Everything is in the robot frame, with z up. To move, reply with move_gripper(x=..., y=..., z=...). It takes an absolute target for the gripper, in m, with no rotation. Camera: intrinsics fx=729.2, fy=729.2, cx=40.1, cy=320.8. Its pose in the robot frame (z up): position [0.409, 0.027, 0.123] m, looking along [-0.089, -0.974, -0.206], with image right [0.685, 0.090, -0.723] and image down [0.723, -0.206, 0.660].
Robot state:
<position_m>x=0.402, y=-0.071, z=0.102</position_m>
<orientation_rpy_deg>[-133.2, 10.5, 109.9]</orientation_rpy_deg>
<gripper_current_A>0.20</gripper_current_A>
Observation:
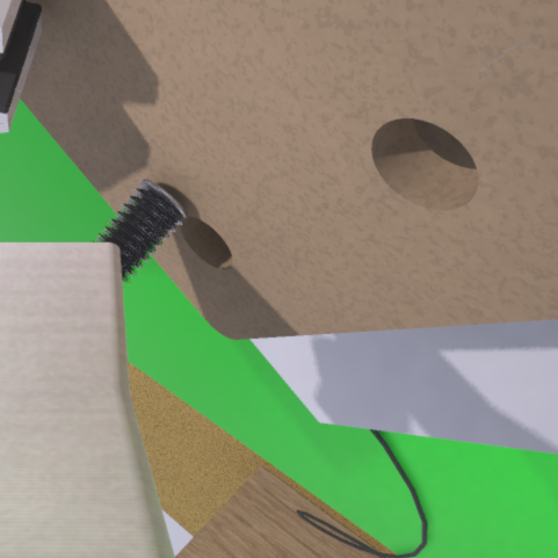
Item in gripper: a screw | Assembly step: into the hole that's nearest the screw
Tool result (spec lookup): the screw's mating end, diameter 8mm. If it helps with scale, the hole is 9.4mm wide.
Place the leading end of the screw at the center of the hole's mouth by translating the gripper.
move_gripper(x=0.410, y=-0.075, z=0.101)
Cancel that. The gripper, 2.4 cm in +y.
move_gripper(x=0.402, y=-0.047, z=0.102)
